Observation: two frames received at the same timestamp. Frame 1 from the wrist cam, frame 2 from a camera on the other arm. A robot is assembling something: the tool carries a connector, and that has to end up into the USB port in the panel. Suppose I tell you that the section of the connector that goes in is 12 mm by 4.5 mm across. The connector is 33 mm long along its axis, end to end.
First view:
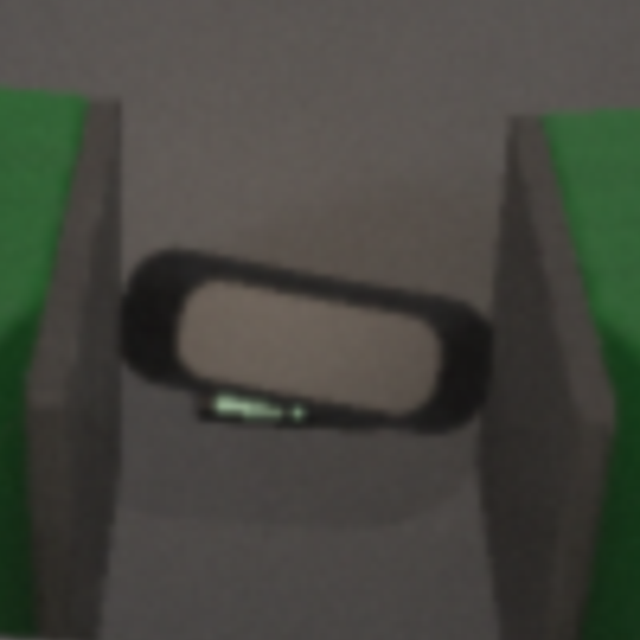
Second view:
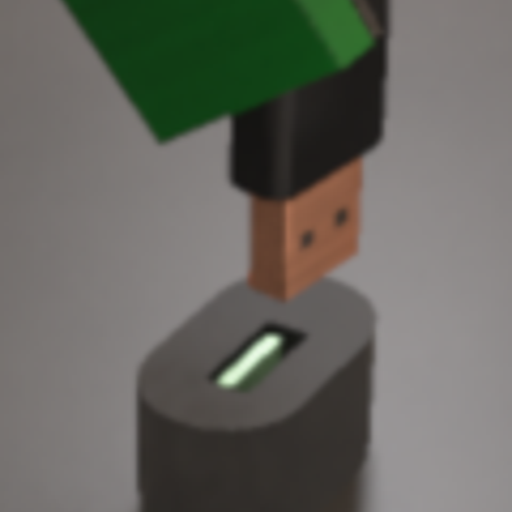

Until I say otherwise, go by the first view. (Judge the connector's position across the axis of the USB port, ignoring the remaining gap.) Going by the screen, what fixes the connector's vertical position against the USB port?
Bring it lower
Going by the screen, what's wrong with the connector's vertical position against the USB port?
It's high
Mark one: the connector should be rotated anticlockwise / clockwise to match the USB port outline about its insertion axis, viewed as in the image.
anticlockwise
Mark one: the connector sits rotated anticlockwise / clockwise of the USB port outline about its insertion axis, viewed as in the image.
clockwise
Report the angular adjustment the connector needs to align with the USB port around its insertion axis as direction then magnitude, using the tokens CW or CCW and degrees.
CCW 8
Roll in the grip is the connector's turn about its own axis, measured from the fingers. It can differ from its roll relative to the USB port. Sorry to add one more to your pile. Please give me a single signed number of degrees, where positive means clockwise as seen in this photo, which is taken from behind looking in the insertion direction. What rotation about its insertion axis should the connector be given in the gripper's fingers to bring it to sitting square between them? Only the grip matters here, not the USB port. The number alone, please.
-9
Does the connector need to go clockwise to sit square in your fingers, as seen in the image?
No
